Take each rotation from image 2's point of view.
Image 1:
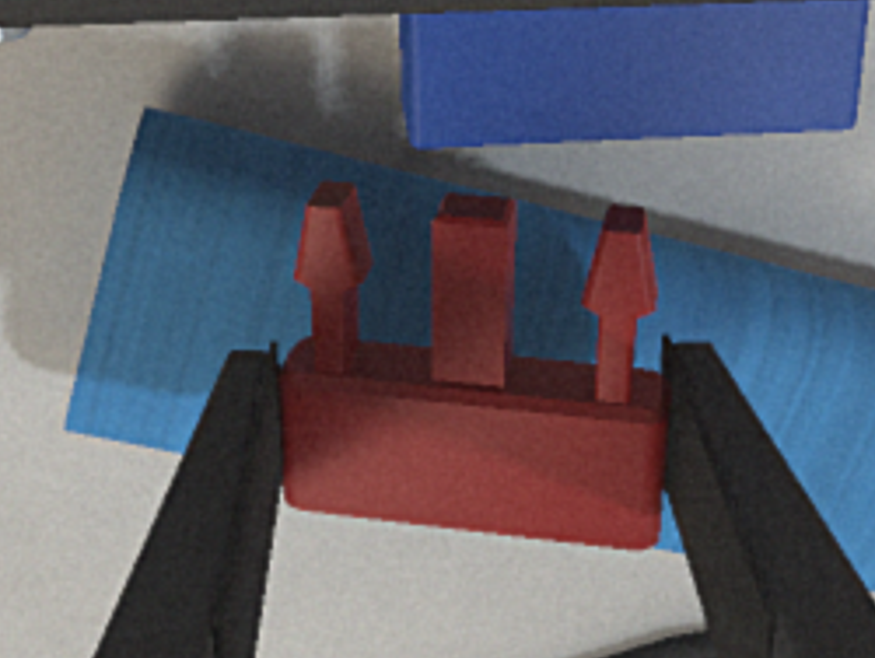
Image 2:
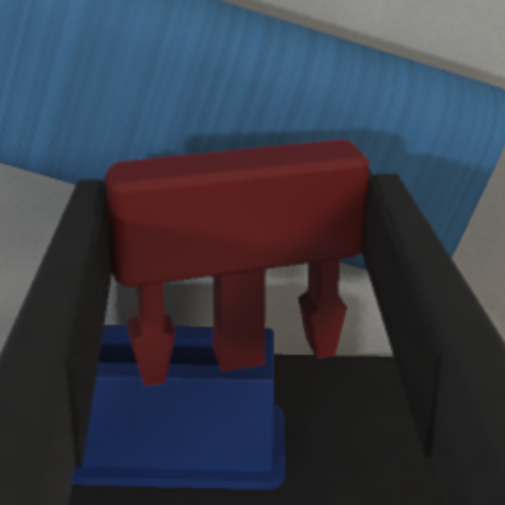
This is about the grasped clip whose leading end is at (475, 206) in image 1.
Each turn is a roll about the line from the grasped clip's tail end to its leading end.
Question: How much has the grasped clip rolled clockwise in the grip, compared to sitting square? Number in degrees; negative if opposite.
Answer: -12.0
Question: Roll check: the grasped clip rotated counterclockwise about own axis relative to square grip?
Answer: Yes
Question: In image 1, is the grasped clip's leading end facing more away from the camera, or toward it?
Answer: Toward
